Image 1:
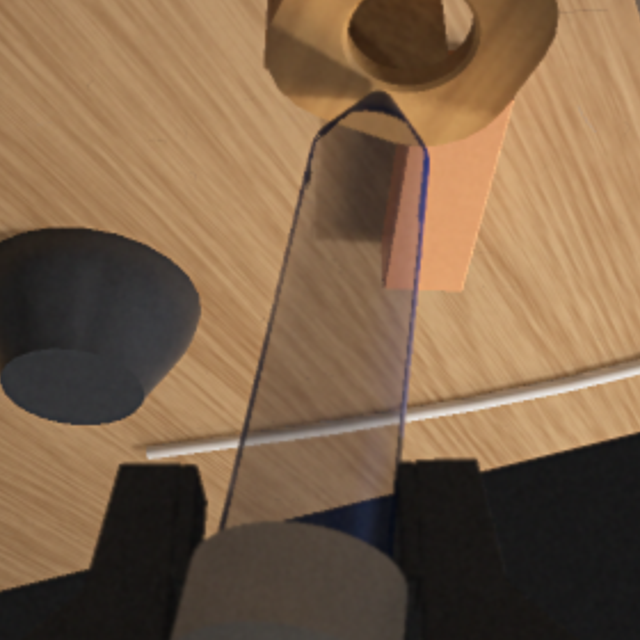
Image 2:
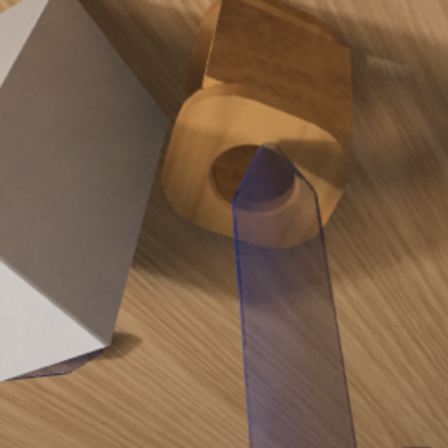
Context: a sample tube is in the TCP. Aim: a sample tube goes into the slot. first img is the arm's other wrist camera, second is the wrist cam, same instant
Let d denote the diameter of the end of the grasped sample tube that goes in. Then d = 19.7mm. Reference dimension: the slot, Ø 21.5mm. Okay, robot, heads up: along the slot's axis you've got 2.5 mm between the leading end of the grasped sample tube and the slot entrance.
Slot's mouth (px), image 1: (411, 38)
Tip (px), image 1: (379, 102)
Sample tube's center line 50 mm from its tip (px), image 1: (346, 301)
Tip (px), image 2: (269, 149)
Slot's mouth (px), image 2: (254, 182)
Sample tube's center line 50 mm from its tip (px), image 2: (289, 323)
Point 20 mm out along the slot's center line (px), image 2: (248, 235)
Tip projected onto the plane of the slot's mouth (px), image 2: (269, 143)
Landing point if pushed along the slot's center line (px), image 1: (378, 93)
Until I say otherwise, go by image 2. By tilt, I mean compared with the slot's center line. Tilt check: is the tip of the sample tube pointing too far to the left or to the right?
left
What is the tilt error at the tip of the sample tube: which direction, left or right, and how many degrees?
Left, 9°
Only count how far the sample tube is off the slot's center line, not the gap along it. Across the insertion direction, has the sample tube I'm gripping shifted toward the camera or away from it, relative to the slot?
It has shifted toward the camera.
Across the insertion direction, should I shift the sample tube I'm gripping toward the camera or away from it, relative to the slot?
I should shift it away from the camera.
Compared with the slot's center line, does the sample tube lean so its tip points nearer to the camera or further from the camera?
Nearer
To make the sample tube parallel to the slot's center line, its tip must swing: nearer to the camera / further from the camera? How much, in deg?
Further, 6°
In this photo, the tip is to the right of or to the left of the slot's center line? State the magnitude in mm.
Right, 3 mm
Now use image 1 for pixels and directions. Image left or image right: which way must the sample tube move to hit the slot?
Image right
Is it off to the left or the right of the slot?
left
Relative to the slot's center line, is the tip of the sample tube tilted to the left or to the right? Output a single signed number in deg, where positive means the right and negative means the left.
7
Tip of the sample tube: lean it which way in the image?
Left
